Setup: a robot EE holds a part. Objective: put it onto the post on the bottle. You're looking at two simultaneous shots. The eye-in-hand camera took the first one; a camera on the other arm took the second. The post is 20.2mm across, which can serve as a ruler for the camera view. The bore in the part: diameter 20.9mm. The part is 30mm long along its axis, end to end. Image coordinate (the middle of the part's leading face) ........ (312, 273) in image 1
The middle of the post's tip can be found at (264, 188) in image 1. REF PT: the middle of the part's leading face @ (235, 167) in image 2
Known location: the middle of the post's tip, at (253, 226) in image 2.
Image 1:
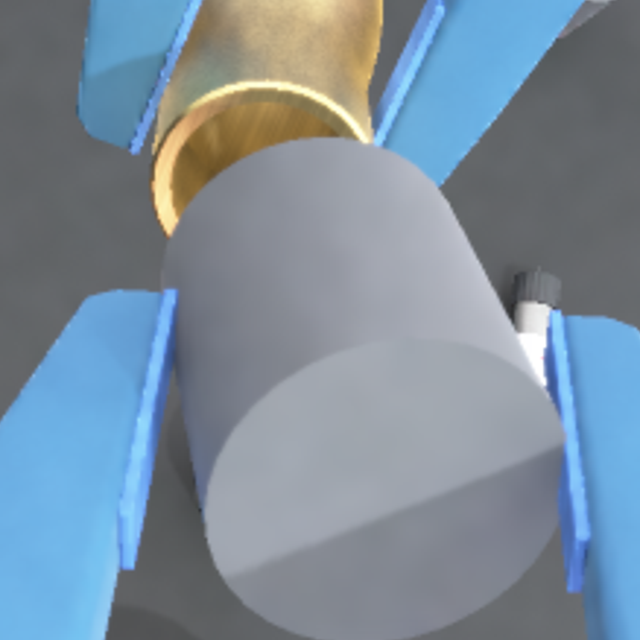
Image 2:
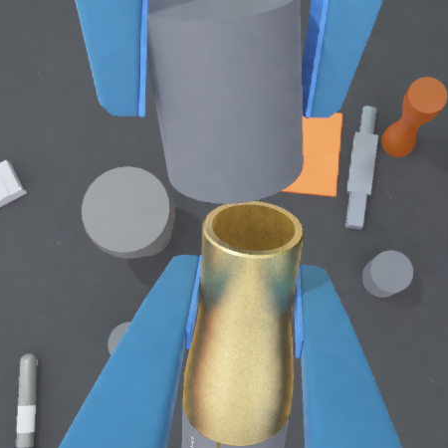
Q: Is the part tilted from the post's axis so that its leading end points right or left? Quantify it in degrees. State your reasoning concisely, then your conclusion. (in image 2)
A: Leading end at (235, 167)
20 mm back along its center line: (225, 62)
If it were straight, that would be at (243, 61)
The difference has a component of 17.7 px left
At about 6.02 px/mm, that's 17.7 / 6.02 = 2.9 mm
Its rear end leans asin(2.9 / 20) = 8° that way, so its leading end points right
Final answer: right, 8°
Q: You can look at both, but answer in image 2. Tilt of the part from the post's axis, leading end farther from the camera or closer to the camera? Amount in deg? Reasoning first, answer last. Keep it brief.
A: If it were straight, the part would be seen about 62° from end-on
It's seen about 61° from end-on
Its rear end leans 62 - 61 = 1° closer to the camera, so its leading end points farther from the camera
Final answer: farther, 1°
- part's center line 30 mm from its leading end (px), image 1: (390, 493)
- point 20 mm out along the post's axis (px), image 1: (263, 301)
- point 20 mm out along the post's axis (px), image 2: (262, 133)
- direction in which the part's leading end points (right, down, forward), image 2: [0.07, 0.80, 0.59]
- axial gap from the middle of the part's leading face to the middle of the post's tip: 12.6 mm
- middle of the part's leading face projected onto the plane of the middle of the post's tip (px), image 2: (231, 224)
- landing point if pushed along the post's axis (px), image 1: (309, 204)
